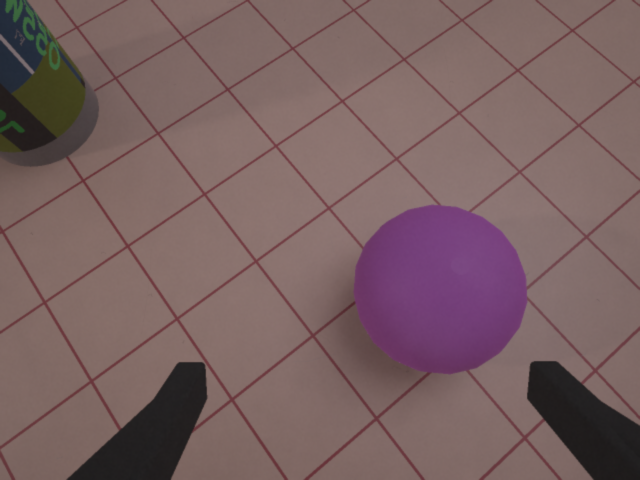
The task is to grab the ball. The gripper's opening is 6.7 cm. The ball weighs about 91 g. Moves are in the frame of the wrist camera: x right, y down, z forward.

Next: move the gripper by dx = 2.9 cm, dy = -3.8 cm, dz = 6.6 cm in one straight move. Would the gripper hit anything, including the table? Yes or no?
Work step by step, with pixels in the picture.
Path of the gripper's tip: (367, 380) to (428, 215)
Height above the table: 11.3 cm to 6.2 cm
Nothing is in the way.
Answer: No

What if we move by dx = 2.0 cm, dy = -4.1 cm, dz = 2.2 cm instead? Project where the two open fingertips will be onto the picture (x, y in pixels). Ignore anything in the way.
(304, 195) and (565, 194)

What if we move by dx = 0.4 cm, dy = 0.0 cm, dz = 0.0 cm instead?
(225, 380) and (545, 380)

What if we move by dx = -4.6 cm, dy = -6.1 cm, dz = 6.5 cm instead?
(121, 151) and (311, 151)

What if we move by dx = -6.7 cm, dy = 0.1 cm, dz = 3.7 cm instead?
(6, 344) and (237, 344)

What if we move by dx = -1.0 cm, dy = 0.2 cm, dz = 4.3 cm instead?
(207, 343) and (428, 343)
